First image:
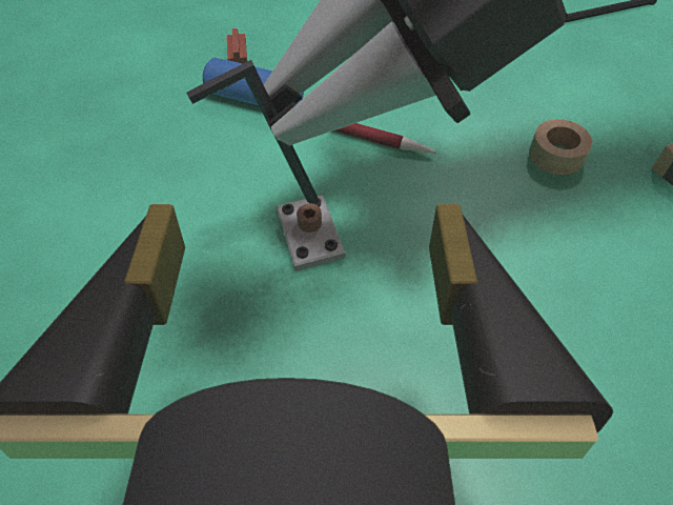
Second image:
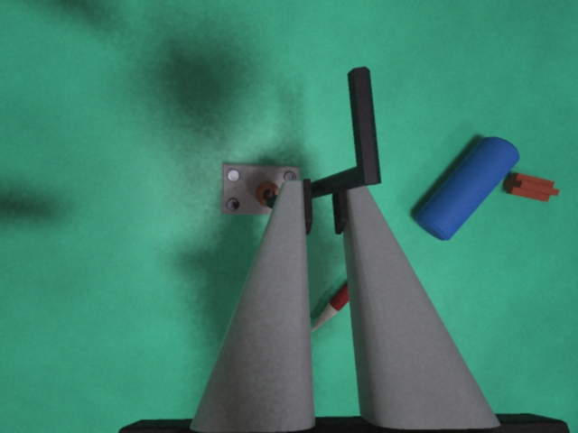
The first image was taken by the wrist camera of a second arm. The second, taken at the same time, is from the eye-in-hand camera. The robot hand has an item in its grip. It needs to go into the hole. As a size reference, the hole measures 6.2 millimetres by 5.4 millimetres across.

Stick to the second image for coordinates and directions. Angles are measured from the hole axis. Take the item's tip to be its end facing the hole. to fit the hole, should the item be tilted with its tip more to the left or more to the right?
right

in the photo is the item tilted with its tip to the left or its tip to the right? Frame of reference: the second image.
left

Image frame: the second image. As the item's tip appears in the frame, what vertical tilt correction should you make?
Tip tilted up

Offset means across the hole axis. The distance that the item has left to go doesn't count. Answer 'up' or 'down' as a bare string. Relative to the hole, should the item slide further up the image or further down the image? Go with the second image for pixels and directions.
up

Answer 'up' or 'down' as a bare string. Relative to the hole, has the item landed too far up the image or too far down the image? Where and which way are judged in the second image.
down
